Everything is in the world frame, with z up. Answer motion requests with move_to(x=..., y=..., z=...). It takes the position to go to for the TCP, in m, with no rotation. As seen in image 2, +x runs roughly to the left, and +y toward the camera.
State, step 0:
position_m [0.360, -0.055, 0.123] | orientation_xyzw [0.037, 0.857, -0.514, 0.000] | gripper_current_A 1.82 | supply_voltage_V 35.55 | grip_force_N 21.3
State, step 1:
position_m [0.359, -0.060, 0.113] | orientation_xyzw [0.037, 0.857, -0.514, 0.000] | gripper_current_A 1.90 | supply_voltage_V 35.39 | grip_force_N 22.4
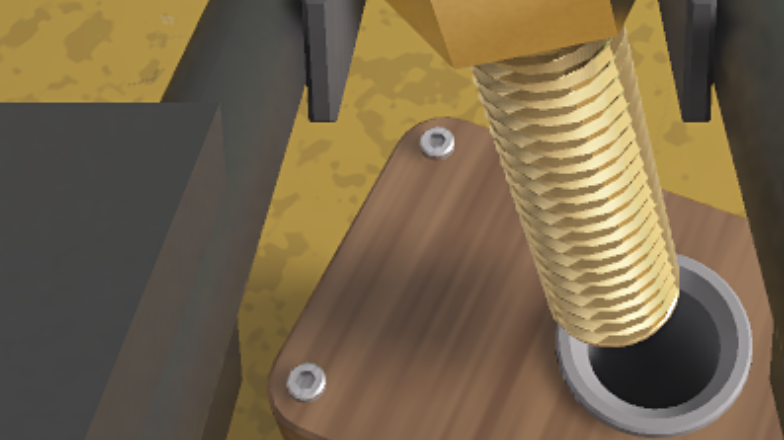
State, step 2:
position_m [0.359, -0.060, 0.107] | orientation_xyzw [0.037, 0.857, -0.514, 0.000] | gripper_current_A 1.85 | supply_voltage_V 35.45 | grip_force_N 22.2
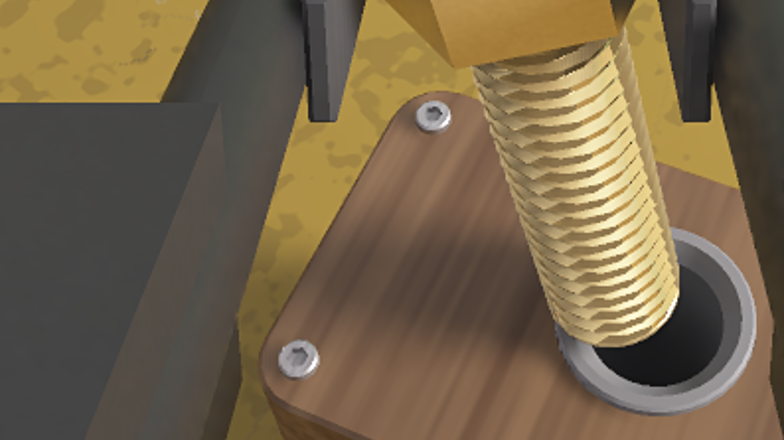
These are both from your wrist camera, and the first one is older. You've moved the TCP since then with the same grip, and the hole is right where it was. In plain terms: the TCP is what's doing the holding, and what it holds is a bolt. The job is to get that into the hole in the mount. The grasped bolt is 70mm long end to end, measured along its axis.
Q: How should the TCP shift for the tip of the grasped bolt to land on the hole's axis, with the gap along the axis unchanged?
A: move_to(x=0.354, y=-0.058, z=0.107)
